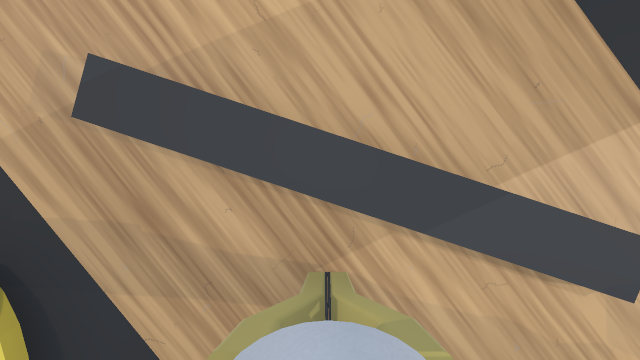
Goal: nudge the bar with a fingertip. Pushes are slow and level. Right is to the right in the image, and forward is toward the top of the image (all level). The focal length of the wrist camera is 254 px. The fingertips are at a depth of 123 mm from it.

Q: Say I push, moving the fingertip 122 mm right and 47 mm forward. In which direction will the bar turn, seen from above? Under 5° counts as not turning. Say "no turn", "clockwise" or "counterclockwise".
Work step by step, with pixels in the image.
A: The push goes from (327, 294) to (592, 197).
In the image, it goes mostly right.
The center of mass is at (359, 177).
The push's line passes below the center of mass.
Pushing right, below the center of mass, turns it counterclockwise.
Answer: counterclockwise
